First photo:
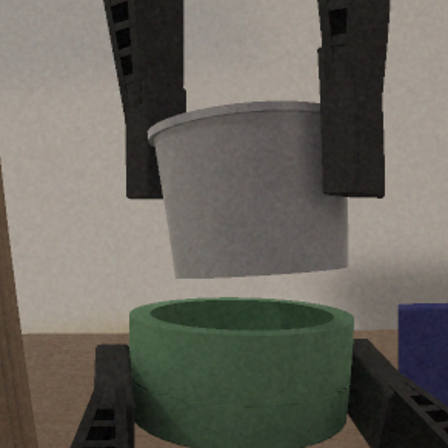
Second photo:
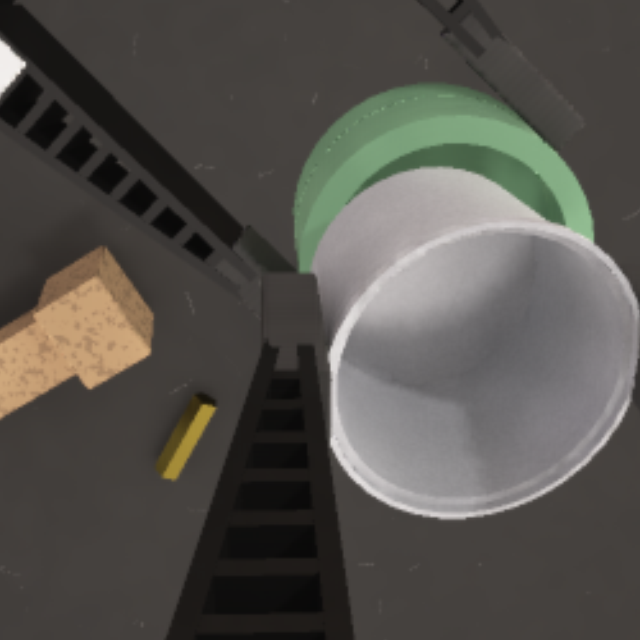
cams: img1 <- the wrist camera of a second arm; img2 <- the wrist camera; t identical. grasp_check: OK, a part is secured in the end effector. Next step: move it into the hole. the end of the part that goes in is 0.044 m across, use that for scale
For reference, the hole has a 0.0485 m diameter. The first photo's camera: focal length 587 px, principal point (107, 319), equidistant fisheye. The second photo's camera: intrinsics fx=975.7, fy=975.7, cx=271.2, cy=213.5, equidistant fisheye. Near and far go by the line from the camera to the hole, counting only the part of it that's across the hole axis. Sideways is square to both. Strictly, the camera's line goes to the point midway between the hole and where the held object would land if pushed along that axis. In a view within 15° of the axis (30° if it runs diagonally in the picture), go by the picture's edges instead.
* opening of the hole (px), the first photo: (241, 312)
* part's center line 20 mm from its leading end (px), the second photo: (458, 331)
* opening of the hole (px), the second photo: (450, 262)
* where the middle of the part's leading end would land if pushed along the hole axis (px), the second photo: (417, 257)
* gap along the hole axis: 11.4 mm
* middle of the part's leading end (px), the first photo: (261, 271)

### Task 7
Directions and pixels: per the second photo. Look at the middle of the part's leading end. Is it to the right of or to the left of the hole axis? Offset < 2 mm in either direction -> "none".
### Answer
left
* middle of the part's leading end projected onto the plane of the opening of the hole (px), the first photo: (260, 316)
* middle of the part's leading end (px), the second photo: (427, 281)
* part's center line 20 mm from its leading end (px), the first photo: (255, 192)

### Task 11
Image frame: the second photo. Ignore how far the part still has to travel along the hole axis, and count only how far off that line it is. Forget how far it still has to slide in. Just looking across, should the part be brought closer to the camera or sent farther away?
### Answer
farther away

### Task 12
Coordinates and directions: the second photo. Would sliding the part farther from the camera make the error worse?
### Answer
No
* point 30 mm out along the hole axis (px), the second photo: (483, 333)

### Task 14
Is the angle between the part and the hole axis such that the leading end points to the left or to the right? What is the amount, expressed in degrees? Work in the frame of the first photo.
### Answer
5 degrees right

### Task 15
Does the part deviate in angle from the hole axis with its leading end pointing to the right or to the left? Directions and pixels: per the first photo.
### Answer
right

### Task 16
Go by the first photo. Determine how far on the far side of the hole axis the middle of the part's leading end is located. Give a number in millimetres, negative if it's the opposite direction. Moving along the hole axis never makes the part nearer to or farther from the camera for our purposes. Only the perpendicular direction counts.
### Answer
-4.6

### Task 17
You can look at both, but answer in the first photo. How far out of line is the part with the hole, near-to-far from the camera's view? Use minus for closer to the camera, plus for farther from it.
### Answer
-4.6 mm
